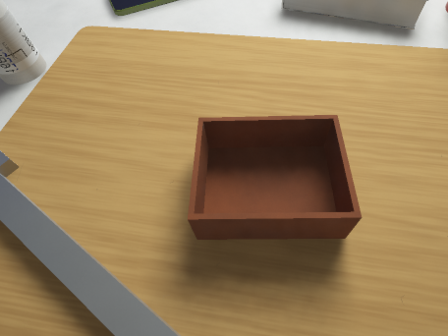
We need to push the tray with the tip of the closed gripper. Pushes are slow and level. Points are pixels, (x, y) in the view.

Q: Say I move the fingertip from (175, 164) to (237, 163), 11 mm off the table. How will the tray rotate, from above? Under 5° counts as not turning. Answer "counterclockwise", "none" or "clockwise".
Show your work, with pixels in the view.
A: In the view, it goes mostly right.
The center of mass is at (268, 179).
The push's line passes above the center of mass.
Pushing right, above the center of mass, turns it clockwise.
Answer: clockwise
